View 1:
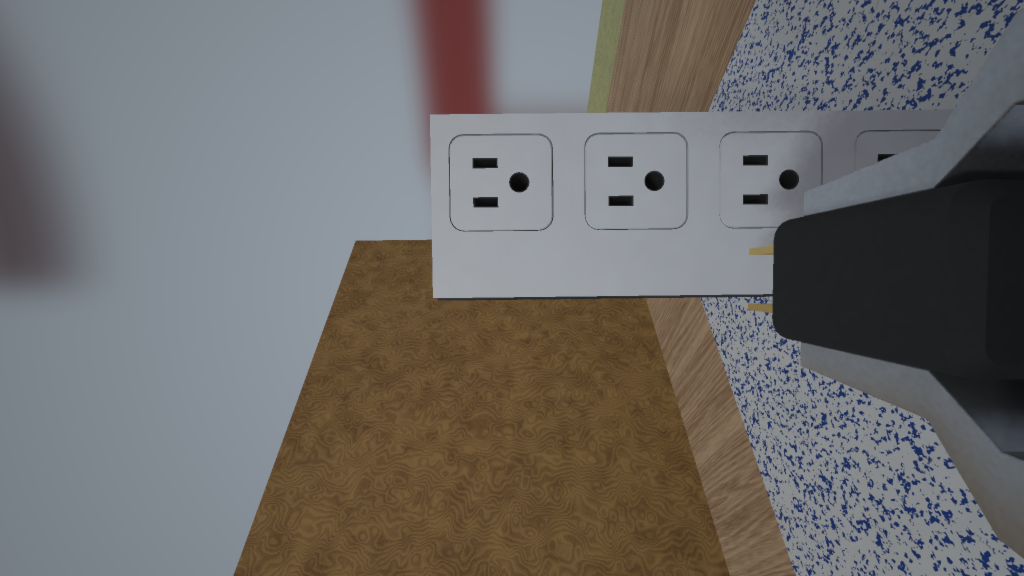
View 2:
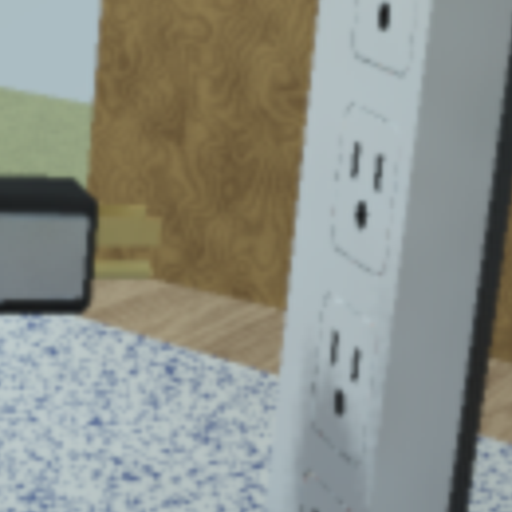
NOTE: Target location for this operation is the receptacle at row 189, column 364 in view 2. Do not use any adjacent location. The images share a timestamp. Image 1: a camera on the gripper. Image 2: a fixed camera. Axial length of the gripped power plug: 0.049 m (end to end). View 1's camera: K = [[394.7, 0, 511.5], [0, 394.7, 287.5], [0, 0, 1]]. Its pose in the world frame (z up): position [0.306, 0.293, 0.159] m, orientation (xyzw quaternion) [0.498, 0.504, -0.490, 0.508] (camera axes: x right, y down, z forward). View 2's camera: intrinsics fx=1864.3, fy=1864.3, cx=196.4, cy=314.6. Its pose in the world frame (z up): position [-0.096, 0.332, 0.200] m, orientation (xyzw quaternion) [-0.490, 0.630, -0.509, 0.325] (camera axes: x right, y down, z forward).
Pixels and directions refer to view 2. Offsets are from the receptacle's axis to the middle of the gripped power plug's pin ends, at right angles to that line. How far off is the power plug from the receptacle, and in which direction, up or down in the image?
13.6 mm down
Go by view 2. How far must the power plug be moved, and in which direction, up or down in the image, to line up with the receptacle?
13.6 mm up
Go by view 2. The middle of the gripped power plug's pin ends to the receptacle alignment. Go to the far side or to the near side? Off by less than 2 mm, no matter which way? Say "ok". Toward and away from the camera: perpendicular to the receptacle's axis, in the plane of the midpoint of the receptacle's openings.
Near side
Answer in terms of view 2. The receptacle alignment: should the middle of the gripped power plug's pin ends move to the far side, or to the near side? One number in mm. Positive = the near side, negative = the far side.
+36.4
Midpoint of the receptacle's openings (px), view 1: x=636, y=181
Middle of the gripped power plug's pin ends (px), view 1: x=783, y=279
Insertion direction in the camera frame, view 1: [-0.01, -0.02, 1.00]
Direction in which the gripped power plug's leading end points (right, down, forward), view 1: [-0.01, -0.02, 1.00]
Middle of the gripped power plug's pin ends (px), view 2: x=150, y=246
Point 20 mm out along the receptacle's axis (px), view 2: x=280, y=187
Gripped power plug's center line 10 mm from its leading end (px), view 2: x=109, y=245
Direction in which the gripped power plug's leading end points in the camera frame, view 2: [0.95, 0.00, 0.32]
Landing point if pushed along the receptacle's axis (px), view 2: x=301, y=247
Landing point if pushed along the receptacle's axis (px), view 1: x=702, y=279
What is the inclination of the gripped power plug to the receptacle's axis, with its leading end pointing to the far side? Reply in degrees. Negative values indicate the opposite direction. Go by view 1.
0
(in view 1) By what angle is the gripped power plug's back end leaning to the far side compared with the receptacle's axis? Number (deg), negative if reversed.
0
